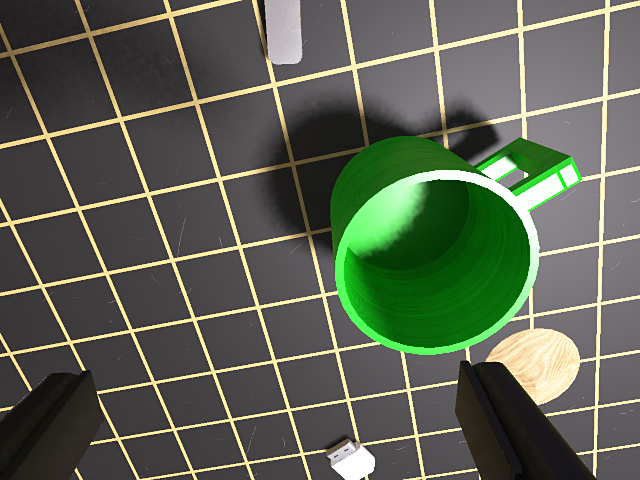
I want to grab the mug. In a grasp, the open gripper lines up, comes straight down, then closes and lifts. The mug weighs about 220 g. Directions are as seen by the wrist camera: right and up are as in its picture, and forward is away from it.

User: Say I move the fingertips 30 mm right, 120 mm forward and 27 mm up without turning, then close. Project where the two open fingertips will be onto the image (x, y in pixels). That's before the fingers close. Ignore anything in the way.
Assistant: (289, 248) and (441, 243)

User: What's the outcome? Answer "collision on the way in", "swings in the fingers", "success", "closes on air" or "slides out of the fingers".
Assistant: success

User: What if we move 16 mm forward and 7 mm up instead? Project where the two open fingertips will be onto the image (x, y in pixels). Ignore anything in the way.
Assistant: (132, 341) and (435, 333)

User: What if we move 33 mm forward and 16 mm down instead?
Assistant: (159, 411) and (419, 404)

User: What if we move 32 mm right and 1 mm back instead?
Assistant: (260, 396) and (623, 387)

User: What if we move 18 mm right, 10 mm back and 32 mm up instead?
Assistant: (175, 234) and (579, 223)
